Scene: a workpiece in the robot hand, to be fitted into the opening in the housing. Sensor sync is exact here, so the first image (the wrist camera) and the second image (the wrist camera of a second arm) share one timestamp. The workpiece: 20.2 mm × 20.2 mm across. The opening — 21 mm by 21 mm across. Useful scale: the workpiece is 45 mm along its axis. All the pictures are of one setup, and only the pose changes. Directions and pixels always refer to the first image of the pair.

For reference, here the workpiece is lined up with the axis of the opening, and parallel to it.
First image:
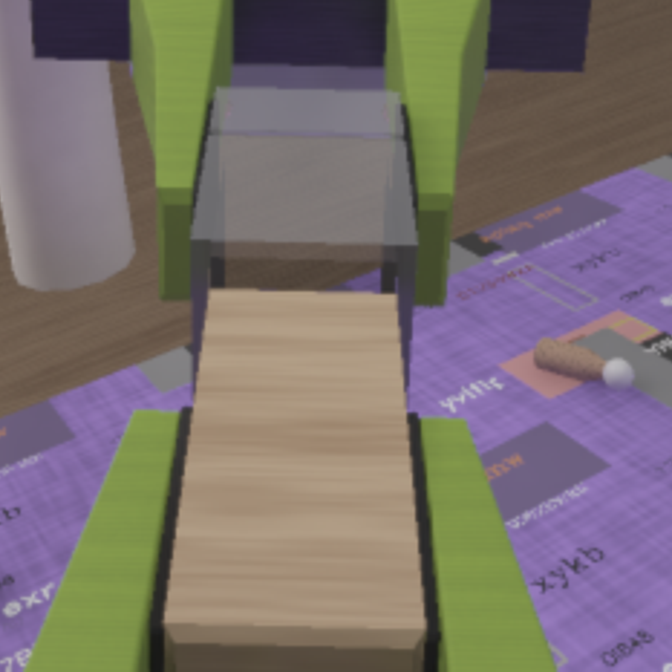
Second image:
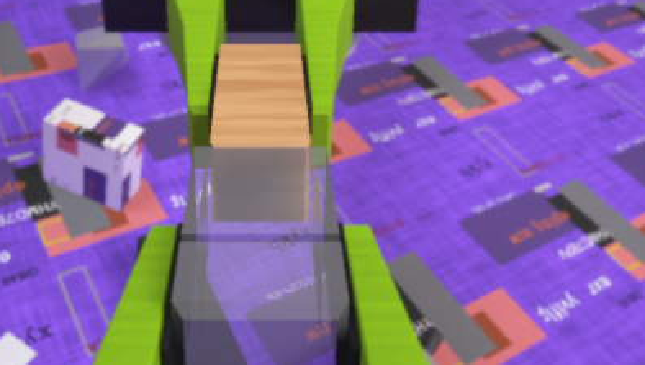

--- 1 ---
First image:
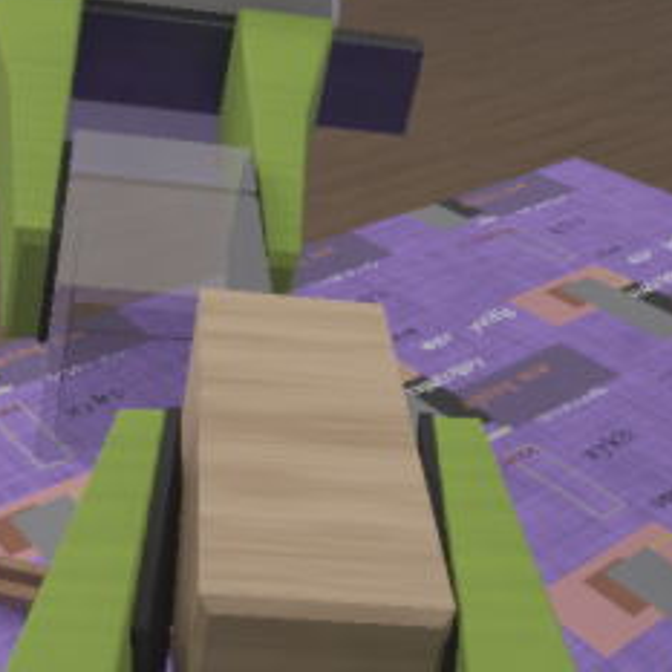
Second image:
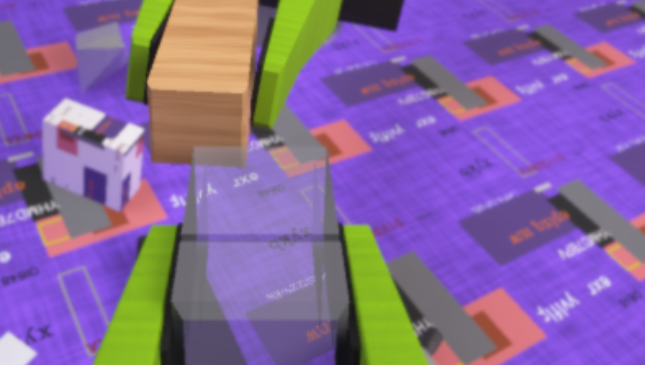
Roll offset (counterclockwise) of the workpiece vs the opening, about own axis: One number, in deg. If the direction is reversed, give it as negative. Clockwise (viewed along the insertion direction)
1
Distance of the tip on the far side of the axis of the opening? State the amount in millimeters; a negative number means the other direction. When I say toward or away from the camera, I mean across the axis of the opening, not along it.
-7.6
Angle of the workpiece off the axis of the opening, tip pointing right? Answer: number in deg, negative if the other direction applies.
2
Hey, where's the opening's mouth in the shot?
(151, 382)

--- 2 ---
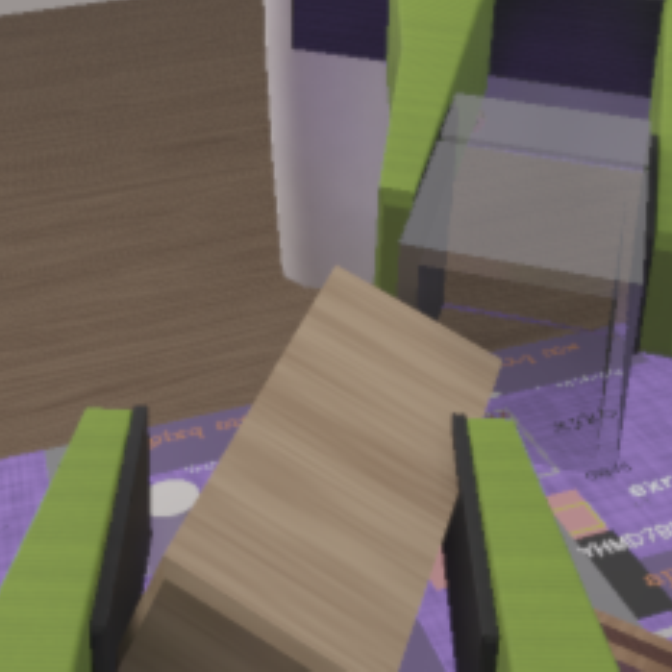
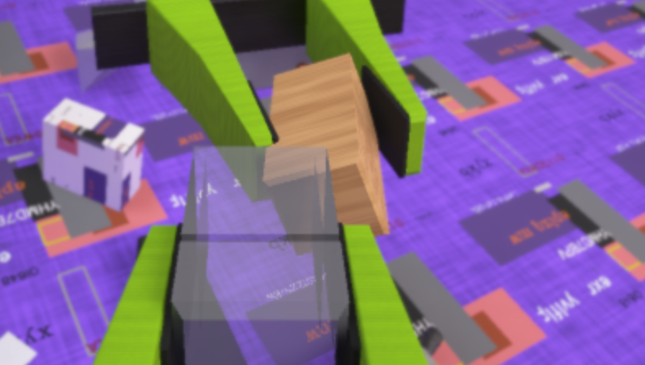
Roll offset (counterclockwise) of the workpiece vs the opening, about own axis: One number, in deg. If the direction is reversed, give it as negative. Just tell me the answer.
-21
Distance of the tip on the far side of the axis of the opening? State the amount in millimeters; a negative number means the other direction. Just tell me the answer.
5.4
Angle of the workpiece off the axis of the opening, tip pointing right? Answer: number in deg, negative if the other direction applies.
4
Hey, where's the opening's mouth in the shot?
(508, 363)

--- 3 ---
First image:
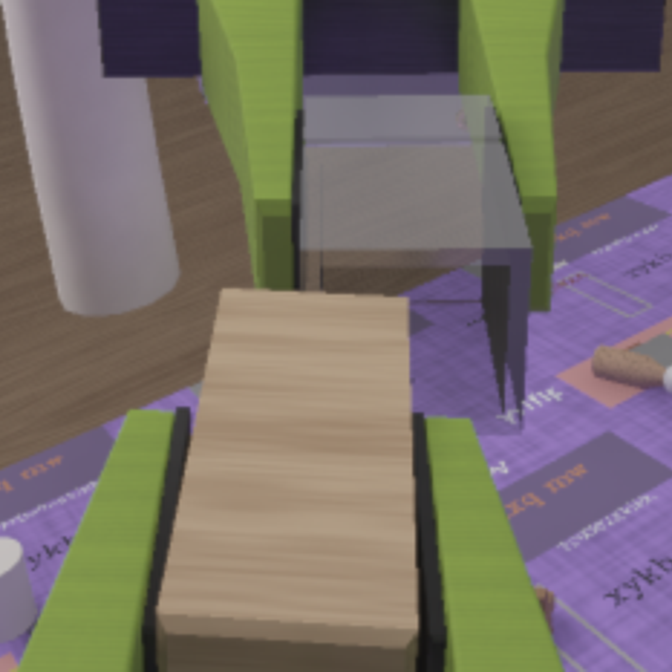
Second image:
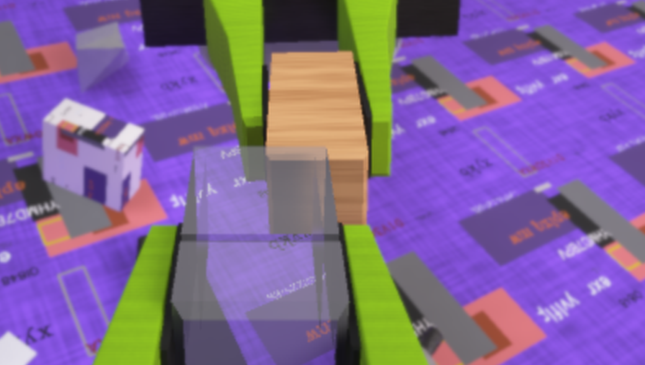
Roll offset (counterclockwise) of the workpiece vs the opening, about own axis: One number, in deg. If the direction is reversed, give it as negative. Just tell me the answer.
-2
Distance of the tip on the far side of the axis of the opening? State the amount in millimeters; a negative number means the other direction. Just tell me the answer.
0.5
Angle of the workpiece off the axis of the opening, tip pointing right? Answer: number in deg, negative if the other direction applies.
2
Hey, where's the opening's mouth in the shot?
(414, 345)

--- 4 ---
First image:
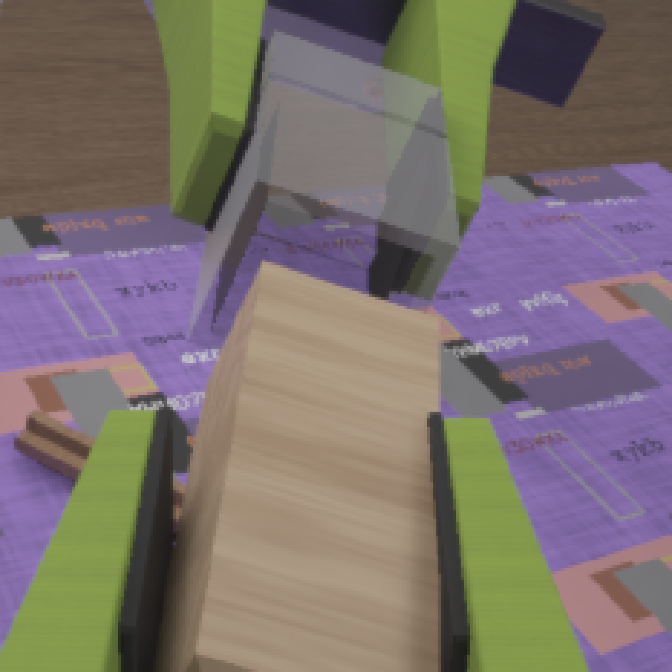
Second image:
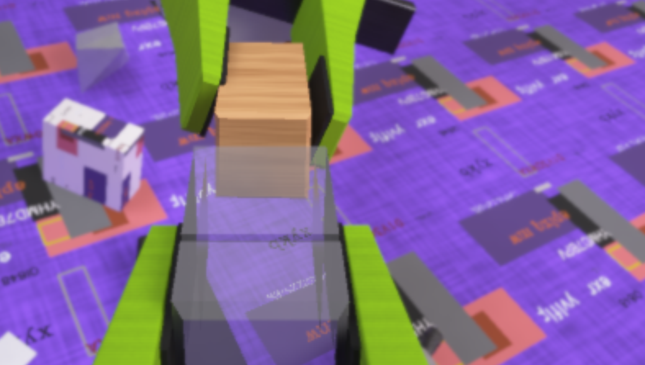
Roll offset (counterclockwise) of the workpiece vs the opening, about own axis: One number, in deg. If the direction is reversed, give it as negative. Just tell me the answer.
0
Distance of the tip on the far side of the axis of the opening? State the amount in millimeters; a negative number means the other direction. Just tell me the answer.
-2.1
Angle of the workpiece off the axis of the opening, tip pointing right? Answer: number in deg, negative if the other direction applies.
3
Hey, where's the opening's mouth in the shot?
(320, 296)
